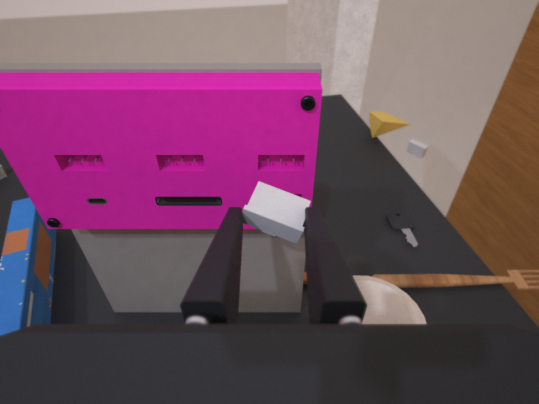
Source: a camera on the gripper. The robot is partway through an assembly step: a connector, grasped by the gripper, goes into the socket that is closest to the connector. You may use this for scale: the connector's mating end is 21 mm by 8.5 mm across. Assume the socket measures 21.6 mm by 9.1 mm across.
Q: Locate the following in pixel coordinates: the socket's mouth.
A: (281, 163)

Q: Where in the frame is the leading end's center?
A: (282, 197)

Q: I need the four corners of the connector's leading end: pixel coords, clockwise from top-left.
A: (258, 180), (311, 200), (305, 212), (255, 193)

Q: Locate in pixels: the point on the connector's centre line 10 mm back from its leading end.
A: (274, 216)

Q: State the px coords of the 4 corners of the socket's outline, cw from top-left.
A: (257, 154), (304, 154), (303, 171), (258, 171)

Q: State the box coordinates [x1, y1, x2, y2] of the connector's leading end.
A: [255, 180, 311, 212]

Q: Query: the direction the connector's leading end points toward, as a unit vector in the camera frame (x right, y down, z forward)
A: [0.30, -0.74, 0.60]

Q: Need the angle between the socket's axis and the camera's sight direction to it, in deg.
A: 35

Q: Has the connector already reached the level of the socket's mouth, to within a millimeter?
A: No

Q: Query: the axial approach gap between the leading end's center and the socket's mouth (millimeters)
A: 32.2

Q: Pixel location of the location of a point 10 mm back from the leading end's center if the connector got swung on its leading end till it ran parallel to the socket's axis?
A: (283, 214)

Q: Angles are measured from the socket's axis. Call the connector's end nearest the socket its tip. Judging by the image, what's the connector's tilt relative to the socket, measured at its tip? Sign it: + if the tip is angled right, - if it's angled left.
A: 18°

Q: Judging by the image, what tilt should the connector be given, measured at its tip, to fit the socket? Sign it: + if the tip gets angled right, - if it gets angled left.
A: -18°

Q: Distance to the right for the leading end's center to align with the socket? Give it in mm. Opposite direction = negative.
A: -0.2

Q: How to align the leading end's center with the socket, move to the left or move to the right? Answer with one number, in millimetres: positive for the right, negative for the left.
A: -0.2

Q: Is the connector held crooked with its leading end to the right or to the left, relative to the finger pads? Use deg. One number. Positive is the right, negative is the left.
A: 18

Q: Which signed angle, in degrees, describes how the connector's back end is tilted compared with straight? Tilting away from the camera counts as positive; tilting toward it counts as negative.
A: +9°

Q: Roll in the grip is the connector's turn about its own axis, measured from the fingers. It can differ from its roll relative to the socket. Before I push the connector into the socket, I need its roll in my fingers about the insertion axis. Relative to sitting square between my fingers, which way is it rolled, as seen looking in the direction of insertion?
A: Clockwise

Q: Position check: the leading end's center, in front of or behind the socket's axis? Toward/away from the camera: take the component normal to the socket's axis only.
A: In front

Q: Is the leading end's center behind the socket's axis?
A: No

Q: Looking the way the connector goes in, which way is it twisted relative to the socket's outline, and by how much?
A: Clockwise, 13°

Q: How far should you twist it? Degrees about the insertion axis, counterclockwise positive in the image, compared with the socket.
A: +13
